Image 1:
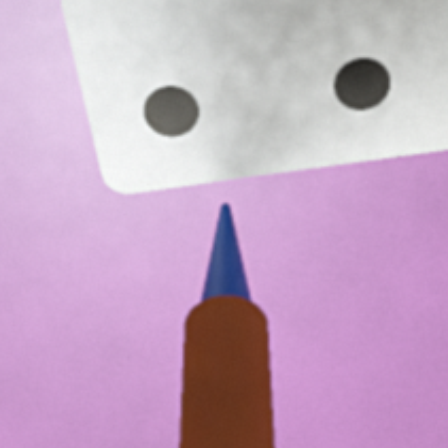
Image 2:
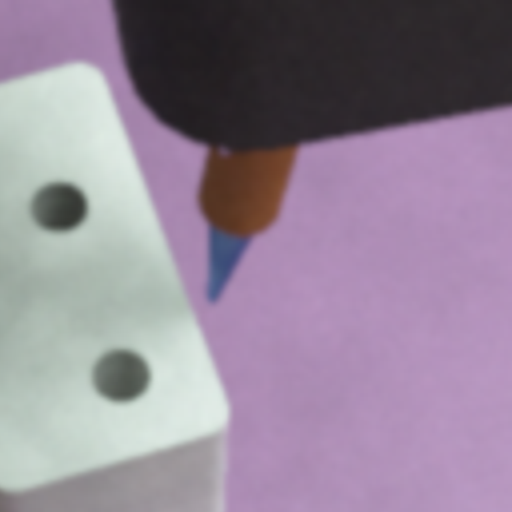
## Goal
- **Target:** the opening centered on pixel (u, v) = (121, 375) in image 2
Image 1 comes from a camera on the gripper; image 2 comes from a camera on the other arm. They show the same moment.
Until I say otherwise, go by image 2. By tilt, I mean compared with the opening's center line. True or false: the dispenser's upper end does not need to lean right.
true

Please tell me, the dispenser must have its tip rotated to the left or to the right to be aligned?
To the right.

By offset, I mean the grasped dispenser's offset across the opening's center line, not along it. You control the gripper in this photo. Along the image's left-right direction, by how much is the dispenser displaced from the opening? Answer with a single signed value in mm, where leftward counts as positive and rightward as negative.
-10 mm

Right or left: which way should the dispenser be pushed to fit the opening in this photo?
It should be pushed to the left.

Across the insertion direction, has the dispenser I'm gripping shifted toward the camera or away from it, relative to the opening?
It has shifted away from the camera.
